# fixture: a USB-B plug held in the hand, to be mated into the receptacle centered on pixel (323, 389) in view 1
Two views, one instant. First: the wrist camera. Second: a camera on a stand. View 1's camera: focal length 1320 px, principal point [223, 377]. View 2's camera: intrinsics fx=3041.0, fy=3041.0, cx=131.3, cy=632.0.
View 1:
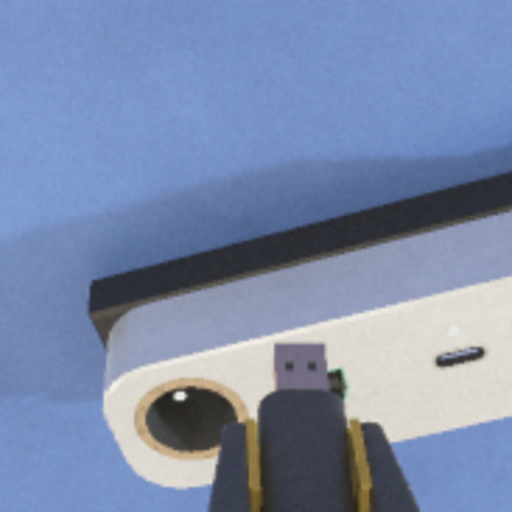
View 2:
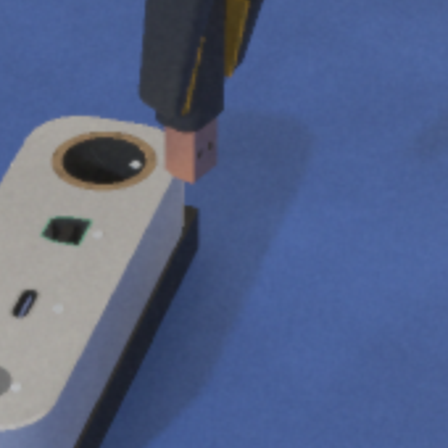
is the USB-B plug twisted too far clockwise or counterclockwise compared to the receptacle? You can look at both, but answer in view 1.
clockwise

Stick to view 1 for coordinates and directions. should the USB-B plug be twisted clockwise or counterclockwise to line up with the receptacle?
counterclockwise

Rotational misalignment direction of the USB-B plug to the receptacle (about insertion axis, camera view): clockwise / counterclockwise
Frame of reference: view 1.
clockwise

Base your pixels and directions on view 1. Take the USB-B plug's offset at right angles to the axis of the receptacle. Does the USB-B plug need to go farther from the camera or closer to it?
Farther from the camera, by 25.3 mm.

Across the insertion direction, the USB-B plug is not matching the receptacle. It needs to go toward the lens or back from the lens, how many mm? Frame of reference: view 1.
Back from the lens, 25.3 mm.

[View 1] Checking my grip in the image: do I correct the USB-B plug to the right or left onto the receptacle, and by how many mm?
Right, 3.6 mm
